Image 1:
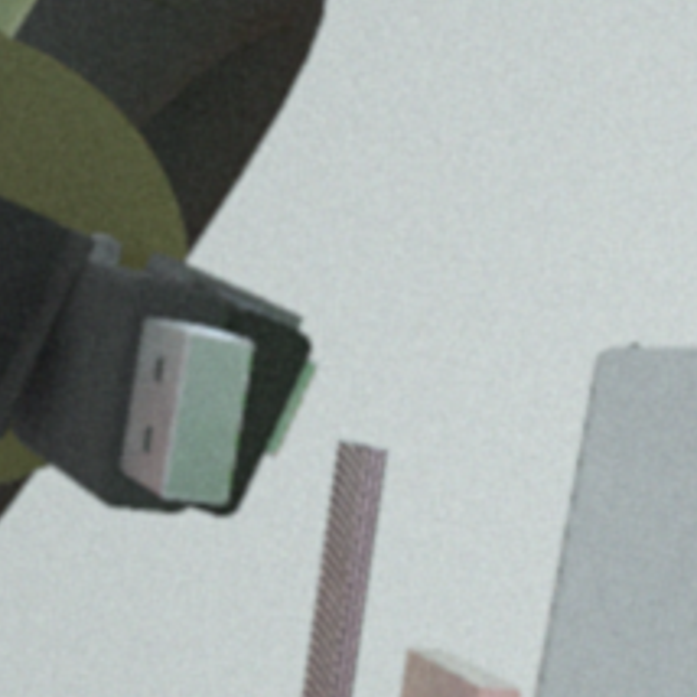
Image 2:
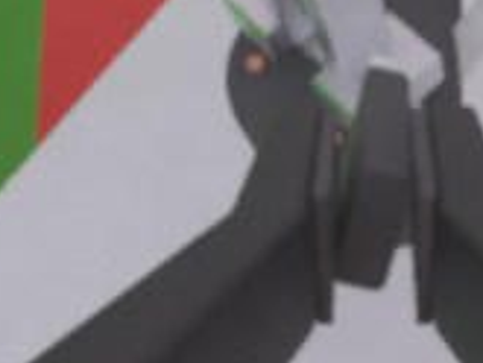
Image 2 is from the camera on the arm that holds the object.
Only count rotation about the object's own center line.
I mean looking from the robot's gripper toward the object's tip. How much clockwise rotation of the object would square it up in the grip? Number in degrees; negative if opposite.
-14

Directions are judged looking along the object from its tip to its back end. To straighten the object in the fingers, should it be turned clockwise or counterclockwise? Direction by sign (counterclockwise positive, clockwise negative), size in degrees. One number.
-14

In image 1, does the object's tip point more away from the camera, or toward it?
Toward

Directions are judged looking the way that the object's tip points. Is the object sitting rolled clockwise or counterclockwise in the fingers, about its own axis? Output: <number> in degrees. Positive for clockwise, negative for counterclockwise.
14
